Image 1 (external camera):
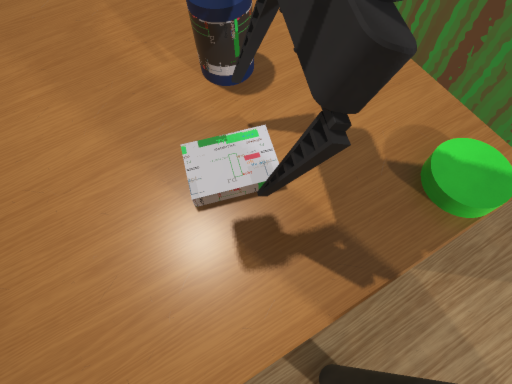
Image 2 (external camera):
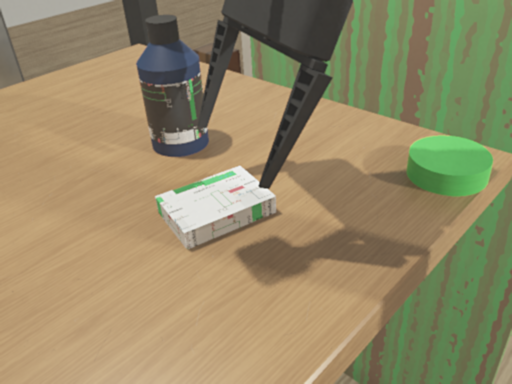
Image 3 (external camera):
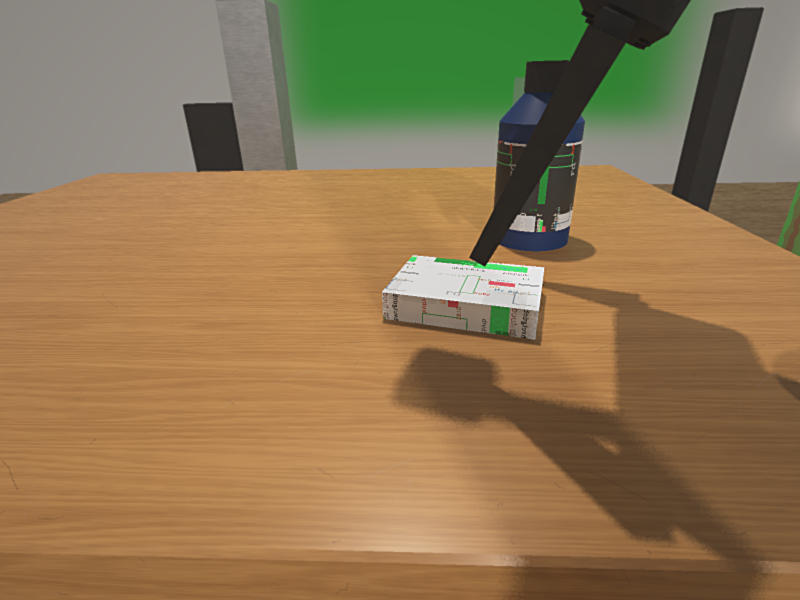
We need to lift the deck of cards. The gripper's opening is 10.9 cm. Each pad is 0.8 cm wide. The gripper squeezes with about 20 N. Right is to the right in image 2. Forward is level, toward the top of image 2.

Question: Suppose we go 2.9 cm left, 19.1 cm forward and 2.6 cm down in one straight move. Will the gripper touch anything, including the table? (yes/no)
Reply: yes
